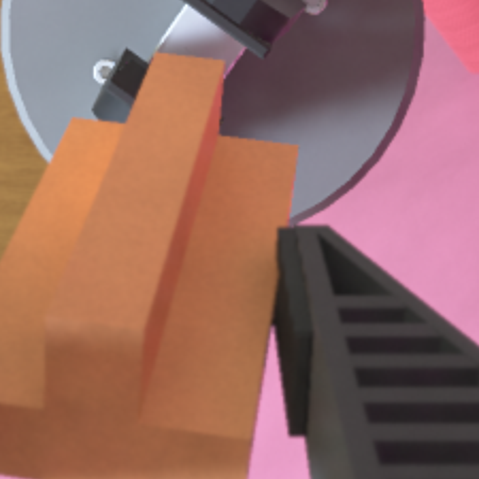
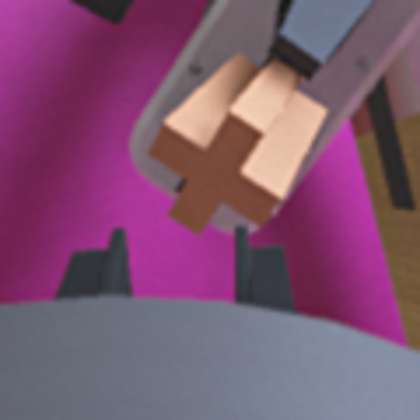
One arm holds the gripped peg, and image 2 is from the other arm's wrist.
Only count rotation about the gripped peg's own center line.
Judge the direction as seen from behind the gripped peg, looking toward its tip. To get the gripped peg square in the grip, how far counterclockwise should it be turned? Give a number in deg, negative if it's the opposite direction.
3
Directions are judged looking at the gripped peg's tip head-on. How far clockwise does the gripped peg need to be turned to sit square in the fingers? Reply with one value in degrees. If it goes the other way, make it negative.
3
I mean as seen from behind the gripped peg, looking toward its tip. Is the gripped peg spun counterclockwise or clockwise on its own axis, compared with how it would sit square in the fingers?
clockwise
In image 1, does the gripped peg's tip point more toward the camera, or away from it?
away
